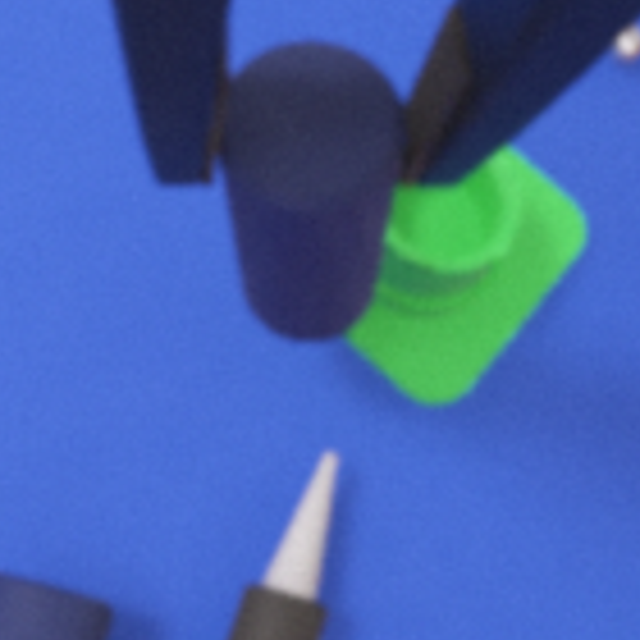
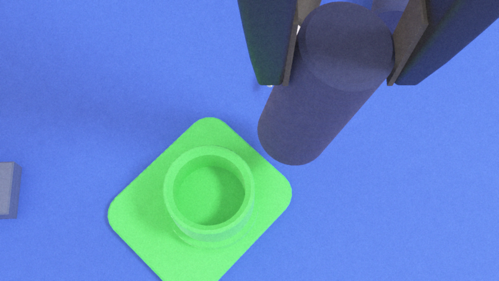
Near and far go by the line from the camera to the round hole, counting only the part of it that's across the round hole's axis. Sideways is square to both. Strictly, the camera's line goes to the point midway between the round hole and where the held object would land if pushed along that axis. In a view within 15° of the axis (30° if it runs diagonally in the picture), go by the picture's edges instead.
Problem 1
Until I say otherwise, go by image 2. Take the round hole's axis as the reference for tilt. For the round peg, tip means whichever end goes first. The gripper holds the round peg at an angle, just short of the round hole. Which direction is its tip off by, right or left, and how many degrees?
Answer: Left, 8 degrees
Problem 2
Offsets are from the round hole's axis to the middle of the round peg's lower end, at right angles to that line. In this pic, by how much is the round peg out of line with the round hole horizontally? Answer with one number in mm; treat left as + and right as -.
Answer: -30 mm
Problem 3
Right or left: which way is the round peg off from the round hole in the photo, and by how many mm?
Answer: Right, 30 mm
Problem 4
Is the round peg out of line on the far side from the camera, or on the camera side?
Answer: On the far side from the camera, 20 mm.
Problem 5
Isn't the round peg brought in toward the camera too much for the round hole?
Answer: No
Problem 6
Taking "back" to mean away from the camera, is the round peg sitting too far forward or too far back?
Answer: too far back
